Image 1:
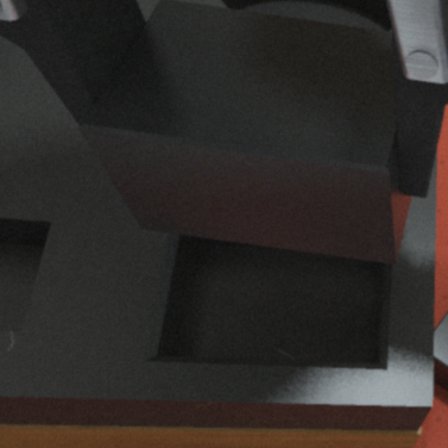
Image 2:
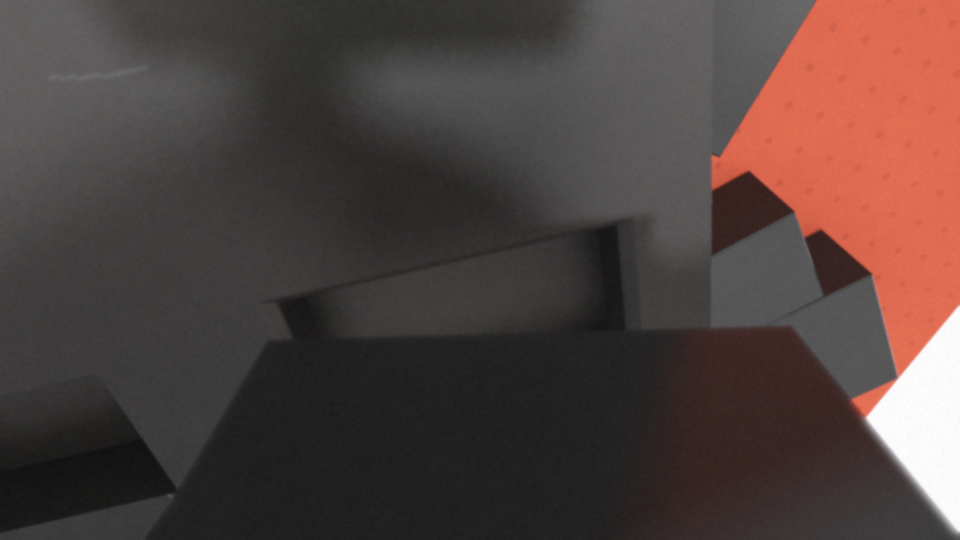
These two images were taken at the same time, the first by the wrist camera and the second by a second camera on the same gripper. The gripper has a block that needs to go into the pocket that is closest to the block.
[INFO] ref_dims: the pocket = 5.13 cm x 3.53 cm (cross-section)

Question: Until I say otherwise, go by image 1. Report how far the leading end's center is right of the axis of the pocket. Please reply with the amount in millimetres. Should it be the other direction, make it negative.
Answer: 7.6

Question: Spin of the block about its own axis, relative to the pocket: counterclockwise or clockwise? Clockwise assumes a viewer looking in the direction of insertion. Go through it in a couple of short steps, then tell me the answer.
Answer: Across its leading end, its midline runs from (178, 166) to (408, 198)
Matched to the pocket, that would run from (173, 179) to (410, 185)
So it's rolled about 9° clockwise
Answer: Clockwise

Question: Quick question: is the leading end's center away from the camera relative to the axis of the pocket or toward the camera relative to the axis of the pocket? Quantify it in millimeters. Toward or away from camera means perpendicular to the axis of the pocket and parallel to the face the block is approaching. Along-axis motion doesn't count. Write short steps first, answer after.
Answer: Image 1: leading end at (293, 182), pocket at (278, 288)
Image 2: leading end at (527, 467), pocket at (471, 361)
Let g be the gap along the axis, d the offset away from image 1's camera, and s the offset to the right in image 1
s ≈ 7.6 mm
In image 1 it looks 21.2 mm out along the axis: 0.38 g + 0.93 d - 0.06 s = 21.2
In image 2 it looks 12.3 mm out along the axis: 0.66 g - 0.72 d - 0.24 s = 12.3
Solving: g = 32.4 mm, d = 10.1 mm
Answer: Away, 10.1 mm

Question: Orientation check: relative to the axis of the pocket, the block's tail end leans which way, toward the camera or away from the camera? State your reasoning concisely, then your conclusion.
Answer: If it were straight, the block would be seen about 31° from end-on
It's seen about 41° from end-on
Its tail end leans 41 - 31 = 10° away from the camera, so its leading end points toward the camera
Answer: Away
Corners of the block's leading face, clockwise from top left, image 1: (205, 111), (421, 142), (393, 263), (147, 228)
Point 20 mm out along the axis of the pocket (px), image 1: (270, 255)
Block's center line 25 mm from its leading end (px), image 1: (269, 91)
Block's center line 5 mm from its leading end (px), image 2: (530, 501)
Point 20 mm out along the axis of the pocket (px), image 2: (488, 458)
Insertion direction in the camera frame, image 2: [-0.12, -0.54, 0.83]
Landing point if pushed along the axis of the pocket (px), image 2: (487, 296)
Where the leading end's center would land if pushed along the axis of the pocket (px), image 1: (302, 247)

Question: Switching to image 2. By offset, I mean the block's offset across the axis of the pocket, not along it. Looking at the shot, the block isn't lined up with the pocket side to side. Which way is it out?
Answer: Right
